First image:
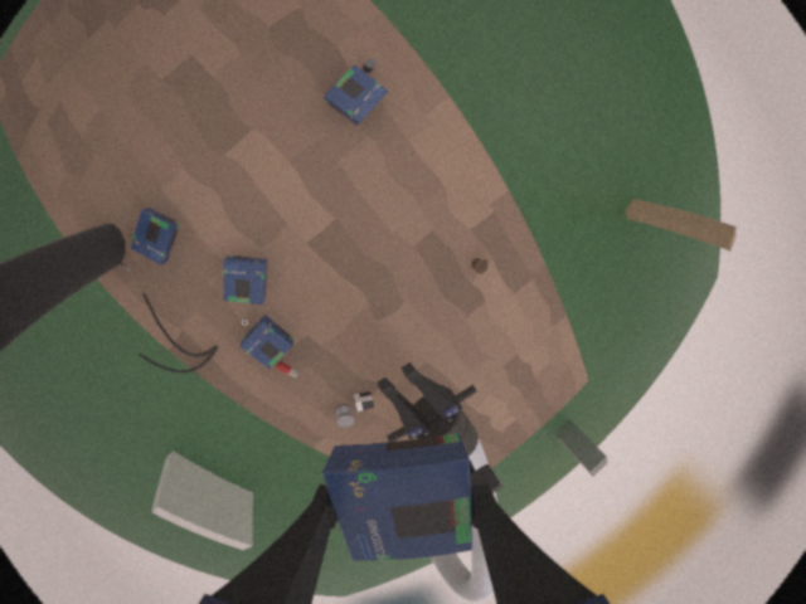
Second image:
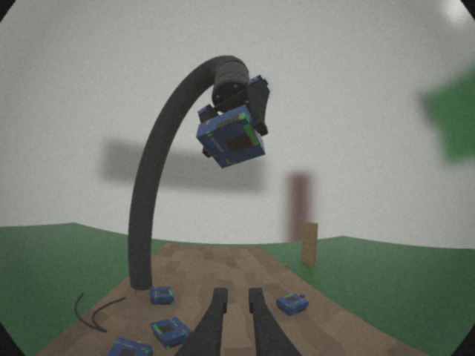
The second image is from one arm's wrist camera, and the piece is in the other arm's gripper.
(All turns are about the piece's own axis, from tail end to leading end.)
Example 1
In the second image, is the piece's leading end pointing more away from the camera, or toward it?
toward
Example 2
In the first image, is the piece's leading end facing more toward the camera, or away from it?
away
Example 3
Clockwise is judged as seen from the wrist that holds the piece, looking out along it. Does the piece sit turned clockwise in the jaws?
no
